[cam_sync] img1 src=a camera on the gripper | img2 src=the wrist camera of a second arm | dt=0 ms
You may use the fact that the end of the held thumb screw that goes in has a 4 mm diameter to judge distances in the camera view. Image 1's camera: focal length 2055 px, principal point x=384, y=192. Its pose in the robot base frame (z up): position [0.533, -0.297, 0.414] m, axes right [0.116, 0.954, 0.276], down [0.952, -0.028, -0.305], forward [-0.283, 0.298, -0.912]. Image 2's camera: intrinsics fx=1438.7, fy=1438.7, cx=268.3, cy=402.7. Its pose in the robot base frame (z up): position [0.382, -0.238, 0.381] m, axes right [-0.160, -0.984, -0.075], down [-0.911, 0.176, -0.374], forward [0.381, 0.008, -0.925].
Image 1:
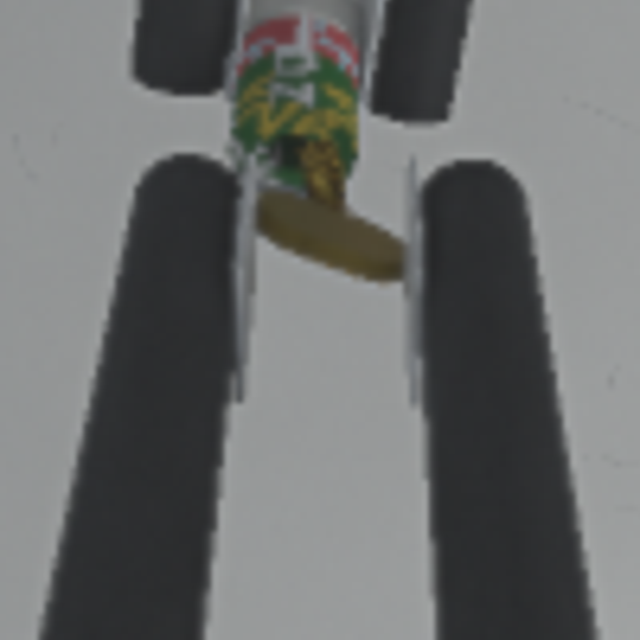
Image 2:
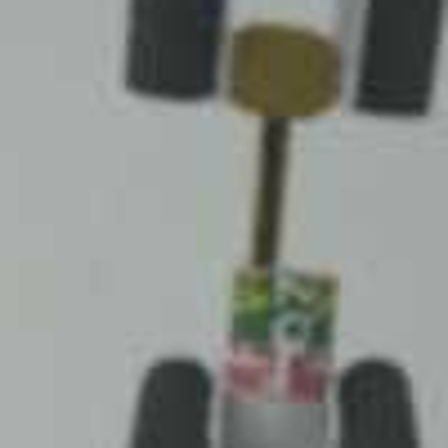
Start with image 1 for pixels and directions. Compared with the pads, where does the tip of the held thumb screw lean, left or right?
Left
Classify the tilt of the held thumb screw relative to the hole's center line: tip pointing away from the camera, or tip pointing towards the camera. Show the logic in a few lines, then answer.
Tip at x=321, y=156
30 mm back along its center line: x=332, y=254
If it were straight, that would be at x=311, y=362
The difference has a component of 91.4 px towards the camera
At about 7.82 px/mm, that's 91.4 / 7.82 = 11.7 mm
Its rear end leans asin(11.7 / 30) = 23° that way, so its tip points away from the camera
Final answer: Away
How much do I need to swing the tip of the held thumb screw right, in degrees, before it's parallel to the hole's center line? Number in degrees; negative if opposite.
3
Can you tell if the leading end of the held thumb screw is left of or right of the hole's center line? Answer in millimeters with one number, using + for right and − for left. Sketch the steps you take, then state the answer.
Tip at x=321, y=156, hole at x=292, y=153
Gap along the axis ≈ 0.8 mm
Pushed straight in, it lands at x=321, y=151
Its miss has a component of 28.5 px right
Scale that way ≈ 9.56 px/mm
Offset = 28.5 / 9.56 = 3.0 mm
Final answer: 3.0
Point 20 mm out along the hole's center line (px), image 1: x=284, y=284
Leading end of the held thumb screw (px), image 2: x=264, y=263
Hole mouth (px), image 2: x=286, y=271
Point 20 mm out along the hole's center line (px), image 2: x=298, y=114
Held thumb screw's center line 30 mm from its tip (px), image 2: x=283, y=33
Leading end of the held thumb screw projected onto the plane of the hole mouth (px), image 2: x=263, y=270
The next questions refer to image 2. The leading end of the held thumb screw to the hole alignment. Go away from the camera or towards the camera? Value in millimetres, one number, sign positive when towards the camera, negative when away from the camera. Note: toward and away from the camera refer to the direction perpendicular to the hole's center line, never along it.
-0.8
